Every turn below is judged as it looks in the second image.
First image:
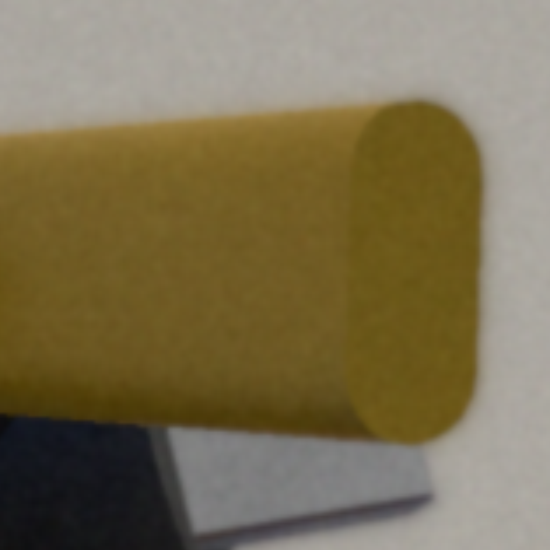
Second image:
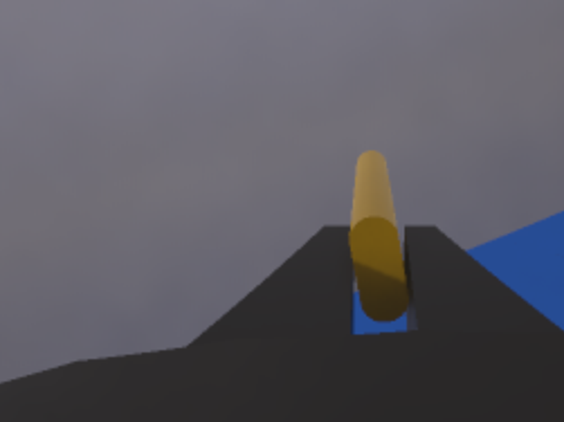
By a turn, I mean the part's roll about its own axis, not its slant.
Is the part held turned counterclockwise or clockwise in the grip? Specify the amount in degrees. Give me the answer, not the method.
9° counterclockwise
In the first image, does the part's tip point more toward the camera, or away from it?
Toward
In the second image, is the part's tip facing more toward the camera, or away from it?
Away
